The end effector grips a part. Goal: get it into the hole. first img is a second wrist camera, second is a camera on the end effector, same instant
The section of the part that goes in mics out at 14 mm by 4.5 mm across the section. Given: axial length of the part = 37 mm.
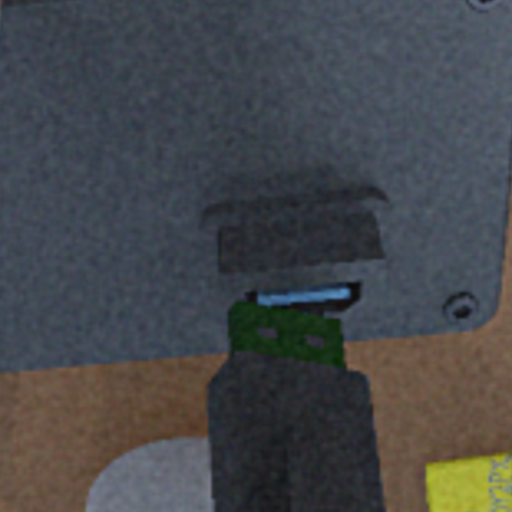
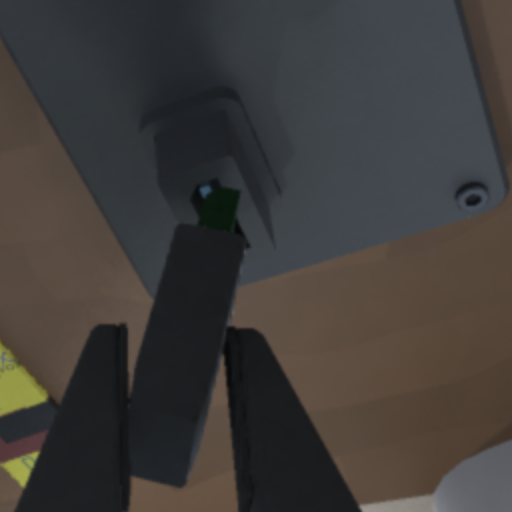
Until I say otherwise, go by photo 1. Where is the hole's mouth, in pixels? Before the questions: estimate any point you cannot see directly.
x=303, y=301

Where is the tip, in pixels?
x=280, y=318

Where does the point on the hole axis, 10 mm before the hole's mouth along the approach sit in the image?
x=310, y=352

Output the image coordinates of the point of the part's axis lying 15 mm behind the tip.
x=290, y=422

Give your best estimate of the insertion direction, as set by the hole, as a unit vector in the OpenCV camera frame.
[0.03, -0.72, 0.70]

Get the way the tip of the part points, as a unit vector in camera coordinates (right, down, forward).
[0.00, -0.88, 0.47]

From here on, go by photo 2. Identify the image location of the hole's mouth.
x=218, y=218

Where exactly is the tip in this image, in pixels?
x=218, y=220

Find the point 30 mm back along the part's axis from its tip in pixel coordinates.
x=170, y=398

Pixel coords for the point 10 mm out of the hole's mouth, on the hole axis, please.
x=224, y=268

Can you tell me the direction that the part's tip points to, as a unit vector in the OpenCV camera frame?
[0.30, -0.78, 0.55]

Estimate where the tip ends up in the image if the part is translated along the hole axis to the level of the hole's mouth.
x=216, y=202

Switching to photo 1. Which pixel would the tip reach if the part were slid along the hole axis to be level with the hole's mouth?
x=278, y=298

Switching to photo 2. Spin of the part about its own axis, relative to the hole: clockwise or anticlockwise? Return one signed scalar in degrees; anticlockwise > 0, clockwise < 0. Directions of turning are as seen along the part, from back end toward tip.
-26

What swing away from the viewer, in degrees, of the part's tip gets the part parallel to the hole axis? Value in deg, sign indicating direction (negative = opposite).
4

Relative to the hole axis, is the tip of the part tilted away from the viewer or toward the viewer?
Toward

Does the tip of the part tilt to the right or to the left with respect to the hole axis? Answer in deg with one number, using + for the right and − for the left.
16

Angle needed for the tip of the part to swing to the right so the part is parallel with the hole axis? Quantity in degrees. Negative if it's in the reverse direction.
-16

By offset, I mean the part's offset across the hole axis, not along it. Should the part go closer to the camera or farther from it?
Farther

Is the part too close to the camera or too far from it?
Too close

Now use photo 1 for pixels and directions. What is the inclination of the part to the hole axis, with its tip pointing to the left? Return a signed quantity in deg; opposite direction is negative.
-2

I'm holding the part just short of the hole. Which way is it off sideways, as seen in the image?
Left.

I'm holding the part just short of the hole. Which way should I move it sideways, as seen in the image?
Right.
